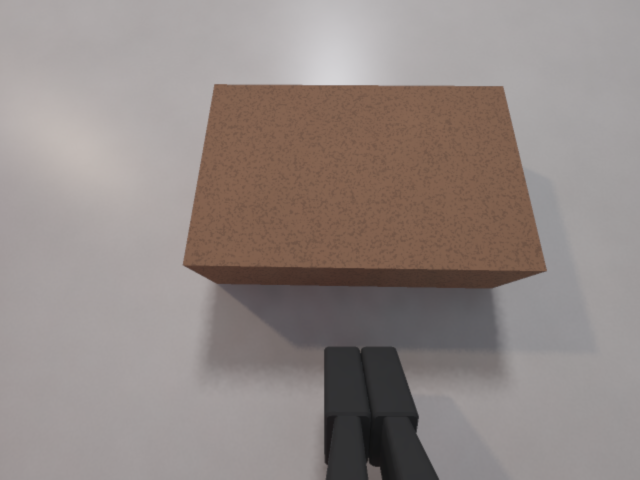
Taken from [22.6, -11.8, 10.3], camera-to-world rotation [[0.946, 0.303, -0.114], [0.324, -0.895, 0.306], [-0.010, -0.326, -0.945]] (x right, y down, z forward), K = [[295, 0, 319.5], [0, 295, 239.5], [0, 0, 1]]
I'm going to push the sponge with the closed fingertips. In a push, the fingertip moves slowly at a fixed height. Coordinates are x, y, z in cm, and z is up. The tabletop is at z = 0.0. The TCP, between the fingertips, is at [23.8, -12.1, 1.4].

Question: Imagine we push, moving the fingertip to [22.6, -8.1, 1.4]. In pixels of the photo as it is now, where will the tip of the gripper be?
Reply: [359, 229]

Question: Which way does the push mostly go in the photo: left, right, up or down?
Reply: up

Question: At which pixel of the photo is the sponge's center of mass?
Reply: [355, 188]

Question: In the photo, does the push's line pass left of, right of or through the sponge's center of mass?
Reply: Through it

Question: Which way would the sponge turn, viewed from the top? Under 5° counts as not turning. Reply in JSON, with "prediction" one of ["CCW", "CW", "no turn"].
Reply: {"prediction": "no turn"}

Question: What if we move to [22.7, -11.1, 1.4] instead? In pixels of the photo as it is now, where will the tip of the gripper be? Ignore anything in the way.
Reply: [334, 318]

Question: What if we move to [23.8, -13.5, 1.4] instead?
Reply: [344, 423]
